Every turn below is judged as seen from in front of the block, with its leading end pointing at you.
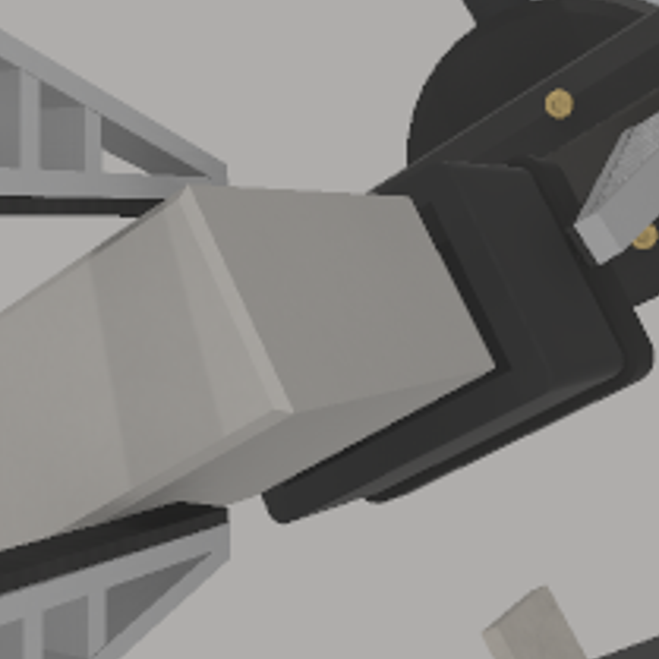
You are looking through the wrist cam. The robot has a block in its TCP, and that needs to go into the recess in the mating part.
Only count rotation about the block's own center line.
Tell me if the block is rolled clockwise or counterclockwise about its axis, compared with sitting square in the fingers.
Clockwise
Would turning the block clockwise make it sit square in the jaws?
No
